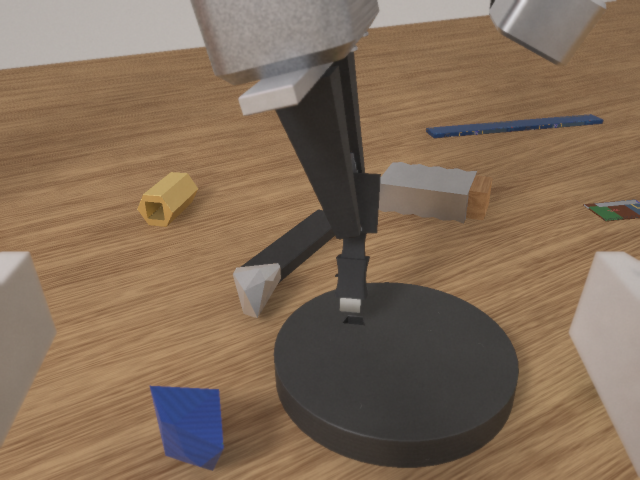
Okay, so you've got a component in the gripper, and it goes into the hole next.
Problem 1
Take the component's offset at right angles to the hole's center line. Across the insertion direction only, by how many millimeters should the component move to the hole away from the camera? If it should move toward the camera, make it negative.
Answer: +4.6 mm
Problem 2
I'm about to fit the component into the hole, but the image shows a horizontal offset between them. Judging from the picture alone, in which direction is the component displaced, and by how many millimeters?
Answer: Left, 1.9 mm.
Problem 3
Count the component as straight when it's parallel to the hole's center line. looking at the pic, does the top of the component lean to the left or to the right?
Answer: right
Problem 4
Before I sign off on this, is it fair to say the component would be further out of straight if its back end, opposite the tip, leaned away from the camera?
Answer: Yes
